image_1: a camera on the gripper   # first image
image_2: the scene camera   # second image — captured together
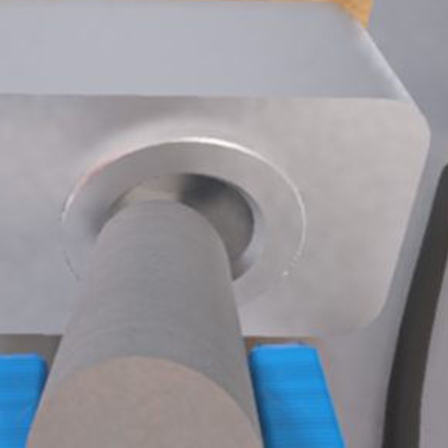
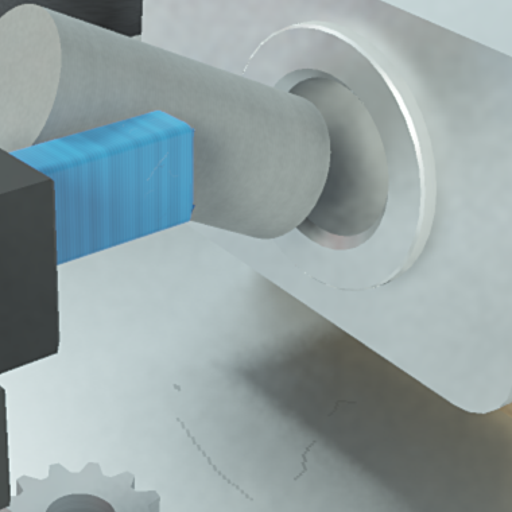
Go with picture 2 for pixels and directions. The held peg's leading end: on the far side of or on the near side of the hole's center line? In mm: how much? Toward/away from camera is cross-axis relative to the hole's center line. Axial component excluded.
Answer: Far side, 4.3 mm
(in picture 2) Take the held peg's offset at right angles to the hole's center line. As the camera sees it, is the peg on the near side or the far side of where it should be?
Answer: the far side
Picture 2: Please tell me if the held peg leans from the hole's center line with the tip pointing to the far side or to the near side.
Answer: Far side
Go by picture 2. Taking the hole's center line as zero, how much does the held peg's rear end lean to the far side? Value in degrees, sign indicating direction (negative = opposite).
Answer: -11
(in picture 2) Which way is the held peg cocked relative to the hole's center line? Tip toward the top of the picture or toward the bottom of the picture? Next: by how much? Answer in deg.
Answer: Down, 25°
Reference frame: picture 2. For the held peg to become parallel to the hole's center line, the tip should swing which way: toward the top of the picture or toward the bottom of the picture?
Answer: Up
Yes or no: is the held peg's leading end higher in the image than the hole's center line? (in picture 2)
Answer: Yes
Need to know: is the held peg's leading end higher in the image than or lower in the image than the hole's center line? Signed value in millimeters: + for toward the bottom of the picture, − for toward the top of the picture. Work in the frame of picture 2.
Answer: -1.2
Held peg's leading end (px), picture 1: [159, 268]
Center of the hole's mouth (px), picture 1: [182, 237]
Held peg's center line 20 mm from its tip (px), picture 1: [155, 325]
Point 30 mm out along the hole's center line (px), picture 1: [204, 410]
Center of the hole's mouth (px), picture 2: [321, 160]
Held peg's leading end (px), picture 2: [275, 166]
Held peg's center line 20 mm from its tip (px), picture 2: [177, 136]
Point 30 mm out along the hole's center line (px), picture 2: [163, 211]
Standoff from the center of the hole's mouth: 5.3 mm
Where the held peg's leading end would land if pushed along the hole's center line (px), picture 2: [301, 158]
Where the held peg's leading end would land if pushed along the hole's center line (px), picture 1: [157, 243]
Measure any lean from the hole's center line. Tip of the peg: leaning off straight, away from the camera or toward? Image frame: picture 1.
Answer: Away
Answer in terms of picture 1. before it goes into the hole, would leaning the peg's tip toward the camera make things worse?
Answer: no
